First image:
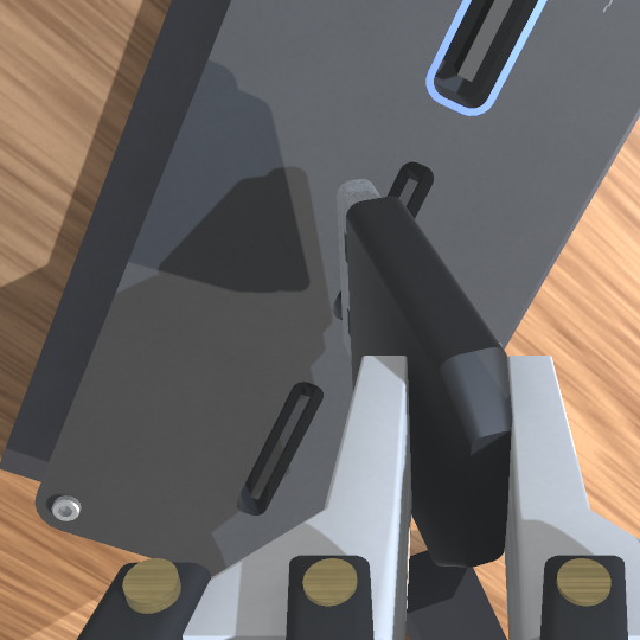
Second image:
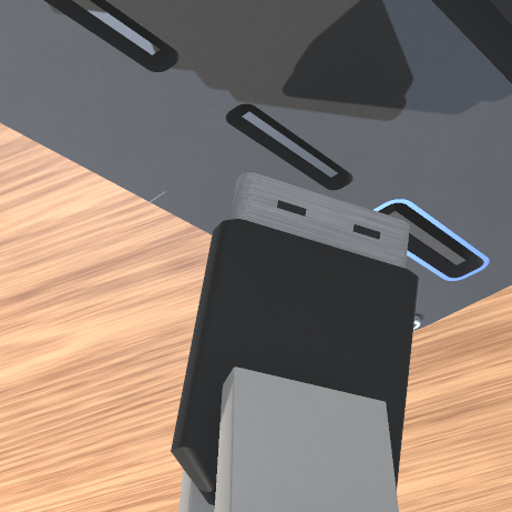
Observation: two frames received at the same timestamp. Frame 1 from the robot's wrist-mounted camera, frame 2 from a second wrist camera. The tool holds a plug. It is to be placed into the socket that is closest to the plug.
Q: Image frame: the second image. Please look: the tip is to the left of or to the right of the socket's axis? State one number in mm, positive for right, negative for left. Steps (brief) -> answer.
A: Tip at x=326, y=202, socket at x=293, y=150
Gap along the axis ≈ 13.1 mm
Pushed straight in, it lands at x=314, y=138
Its miss has a component of 23.4 px right
Scale that way ≈ 6.06 px/mm
Offset = 23.4 / 6.06 = 3.9 mm
Final answer: 3.9

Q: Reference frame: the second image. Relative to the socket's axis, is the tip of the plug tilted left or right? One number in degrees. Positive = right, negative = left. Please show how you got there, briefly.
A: Tip at x=326, y=202
20 mm back along its center line: x=308, y=322
If it were straight, that would be at x=345, y=312
The difference has a component of 38.5 px left
At about 6.78 px/mm, that's 38.5 / 6.78 = 5.7 mm
Its back end leans asin(5.7 / 20) = 17° that way, so its tip points right
Final answer: 17

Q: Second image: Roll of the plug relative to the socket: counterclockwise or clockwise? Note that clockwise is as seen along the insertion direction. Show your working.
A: Across its tip, its midline runs from x=239, y=174 to x=406, y=228
Matched to the socket, that would run from x=265, y=161 to x=379, y=237
So it's rolled about 27° counterclockwise
Final answer: counterclockwise

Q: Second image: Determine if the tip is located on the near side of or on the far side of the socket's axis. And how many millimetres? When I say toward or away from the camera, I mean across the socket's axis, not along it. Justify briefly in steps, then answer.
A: The second image: tip at x=326, y=202, socket at x=293, y=150
The first image: tip at x=357, y=267, socket at x=381, y=245
Let g be the gap along the axis, d the offset away from the second image's camera, and s the offset to the right in the second image
s ≈ 3.9 mm
In the second image it looks 8.8 mm out along the axis: 0.77 g + 0.63 d - 0.01 s = 8.8
In the first image it looks -3.7 mm across the axis (right is positive): 0.88 d - 0.48 s = -3.7
Solving: g = 13.2 mm, d = -2.1 mm
Final answer: 2.1 mm to the near side

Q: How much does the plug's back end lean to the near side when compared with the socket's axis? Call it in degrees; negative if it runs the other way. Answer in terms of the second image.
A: -10
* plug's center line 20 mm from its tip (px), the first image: x=403, y=349
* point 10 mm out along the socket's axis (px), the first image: x=383, y=272
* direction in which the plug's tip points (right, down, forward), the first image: [-0.37, -0.56, 0.74]
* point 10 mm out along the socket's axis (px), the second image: x=300, y=198
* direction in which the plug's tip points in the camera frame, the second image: [0.13, -0.93, 0.36]
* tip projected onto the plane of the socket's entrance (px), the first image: x=357, y=232

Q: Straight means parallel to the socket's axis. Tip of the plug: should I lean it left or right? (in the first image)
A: Right.

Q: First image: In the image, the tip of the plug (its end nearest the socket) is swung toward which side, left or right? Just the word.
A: left

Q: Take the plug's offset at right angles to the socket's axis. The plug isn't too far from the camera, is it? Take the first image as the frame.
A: No, it isn't.
